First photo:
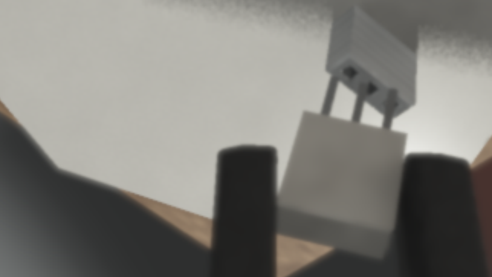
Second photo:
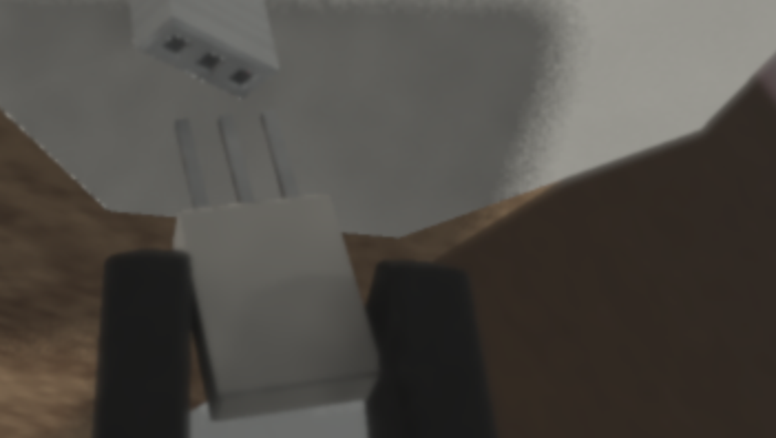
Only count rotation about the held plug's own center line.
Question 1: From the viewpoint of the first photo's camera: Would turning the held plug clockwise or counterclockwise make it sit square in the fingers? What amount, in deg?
Counterclockwise, 3 degrees
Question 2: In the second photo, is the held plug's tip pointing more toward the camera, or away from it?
Away
